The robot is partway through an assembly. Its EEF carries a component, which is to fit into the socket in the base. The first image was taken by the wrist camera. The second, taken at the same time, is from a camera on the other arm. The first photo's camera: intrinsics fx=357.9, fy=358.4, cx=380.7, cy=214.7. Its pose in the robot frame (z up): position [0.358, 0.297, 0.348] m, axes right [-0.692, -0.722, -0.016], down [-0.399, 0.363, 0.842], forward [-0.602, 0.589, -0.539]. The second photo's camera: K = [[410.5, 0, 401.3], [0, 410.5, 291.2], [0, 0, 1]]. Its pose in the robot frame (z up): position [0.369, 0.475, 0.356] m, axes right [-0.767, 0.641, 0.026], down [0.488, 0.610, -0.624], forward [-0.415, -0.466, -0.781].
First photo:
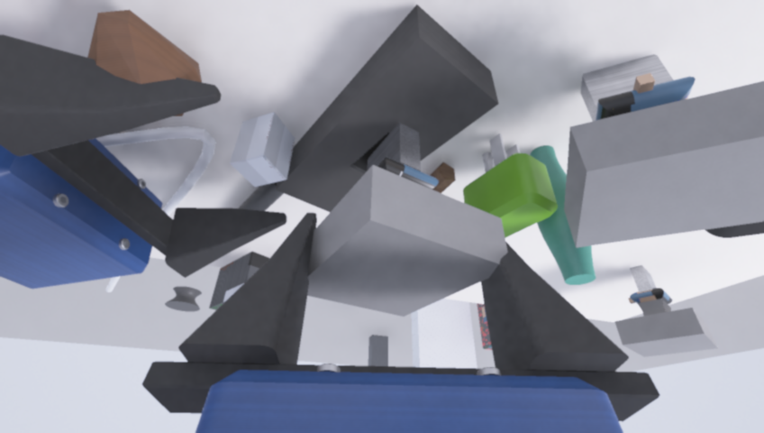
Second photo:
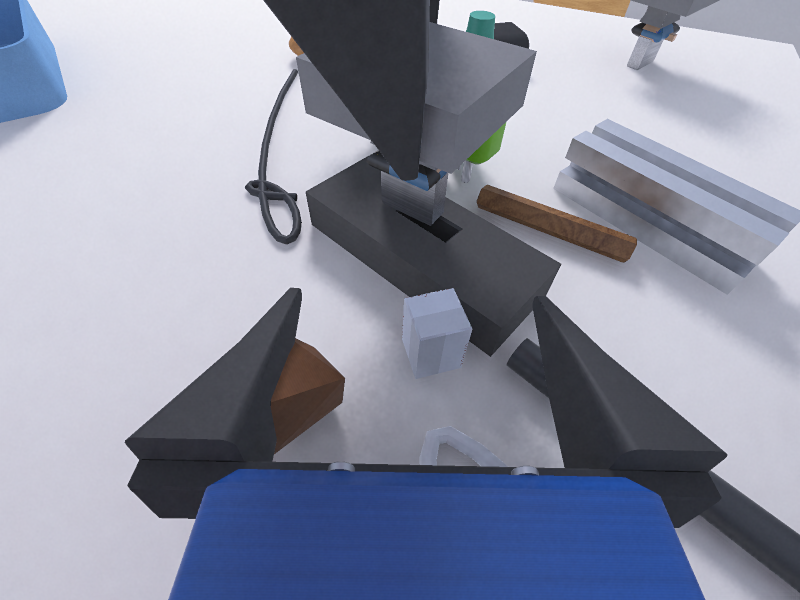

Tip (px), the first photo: (392, 145)
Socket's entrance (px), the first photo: (378, 155)
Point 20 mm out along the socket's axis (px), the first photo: (377, 191)
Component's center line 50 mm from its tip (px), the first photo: (391, 248)
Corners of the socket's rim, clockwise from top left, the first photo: (352, 166), (388, 134), (405, 144), (369, 174)
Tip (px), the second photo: (412, 208)
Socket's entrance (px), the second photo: (428, 219)
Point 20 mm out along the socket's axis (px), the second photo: (432, 180)
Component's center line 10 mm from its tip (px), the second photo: (413, 190)
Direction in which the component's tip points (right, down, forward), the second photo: [-0.01, 0.62, 0.78]
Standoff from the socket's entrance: 0.3 mm
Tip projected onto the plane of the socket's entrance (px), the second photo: (412, 209)
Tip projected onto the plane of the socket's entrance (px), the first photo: (392, 144)
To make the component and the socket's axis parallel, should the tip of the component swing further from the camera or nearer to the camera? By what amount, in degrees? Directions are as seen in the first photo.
Nearer, 0.7°
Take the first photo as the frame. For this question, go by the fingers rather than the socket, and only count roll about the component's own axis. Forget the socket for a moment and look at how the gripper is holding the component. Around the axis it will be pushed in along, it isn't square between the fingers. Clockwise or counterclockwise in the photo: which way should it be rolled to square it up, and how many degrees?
counterclockwise, 29.2 degrees
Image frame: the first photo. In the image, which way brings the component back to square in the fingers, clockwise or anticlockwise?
anticlockwise
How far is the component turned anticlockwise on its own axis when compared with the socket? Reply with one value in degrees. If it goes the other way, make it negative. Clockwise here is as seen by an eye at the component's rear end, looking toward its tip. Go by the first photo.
+7.4
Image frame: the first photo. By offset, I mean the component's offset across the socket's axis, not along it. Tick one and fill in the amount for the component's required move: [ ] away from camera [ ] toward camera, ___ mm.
Away from camera, 7.3 mm
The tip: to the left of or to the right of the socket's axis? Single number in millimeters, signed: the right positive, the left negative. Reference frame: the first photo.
+6.0
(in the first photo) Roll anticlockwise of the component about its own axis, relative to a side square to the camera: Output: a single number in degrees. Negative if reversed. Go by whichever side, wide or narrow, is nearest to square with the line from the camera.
-32.6
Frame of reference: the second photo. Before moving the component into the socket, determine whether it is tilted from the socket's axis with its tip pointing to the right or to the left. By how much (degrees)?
Right, 0.7°
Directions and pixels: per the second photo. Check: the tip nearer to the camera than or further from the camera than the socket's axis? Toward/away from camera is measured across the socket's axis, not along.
Further
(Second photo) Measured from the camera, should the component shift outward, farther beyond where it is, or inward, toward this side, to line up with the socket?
Inward
